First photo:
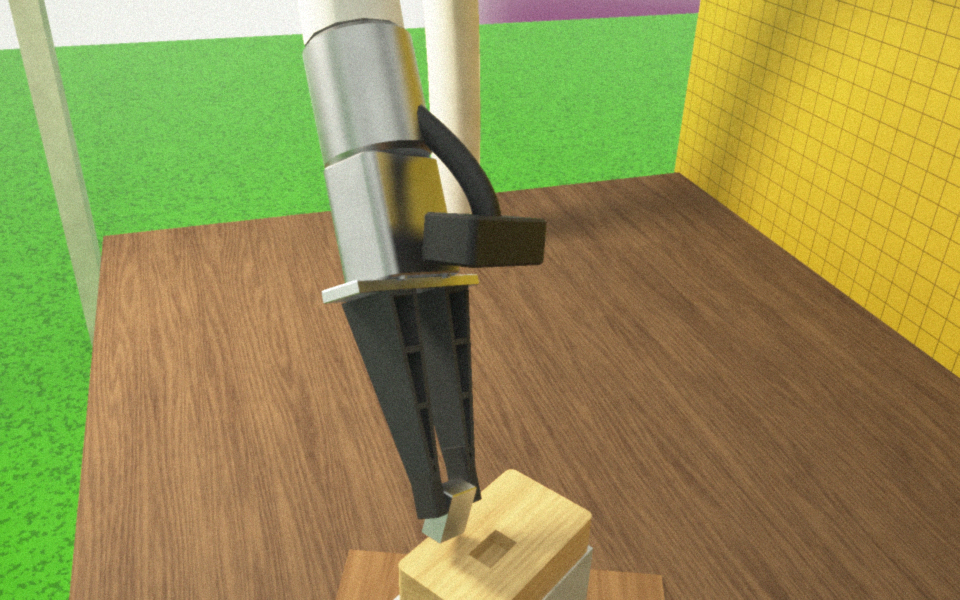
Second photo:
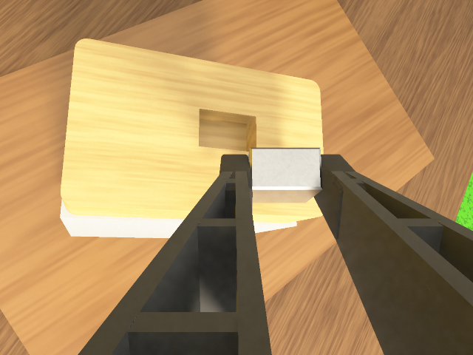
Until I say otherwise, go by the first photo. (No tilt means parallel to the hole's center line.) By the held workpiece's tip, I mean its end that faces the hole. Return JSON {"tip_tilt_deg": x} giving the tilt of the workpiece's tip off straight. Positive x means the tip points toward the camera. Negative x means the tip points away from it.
{"tip_tilt_deg": 17}
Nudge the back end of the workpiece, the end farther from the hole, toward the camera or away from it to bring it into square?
Toward the camera
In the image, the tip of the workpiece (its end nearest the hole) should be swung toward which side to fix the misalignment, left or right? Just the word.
right
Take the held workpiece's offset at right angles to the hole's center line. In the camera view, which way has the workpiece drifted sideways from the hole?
To the left
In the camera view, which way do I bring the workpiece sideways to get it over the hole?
To the right
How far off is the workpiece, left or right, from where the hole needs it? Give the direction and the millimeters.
24.7 mm left
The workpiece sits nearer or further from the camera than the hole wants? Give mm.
Further, 1.5 mm.
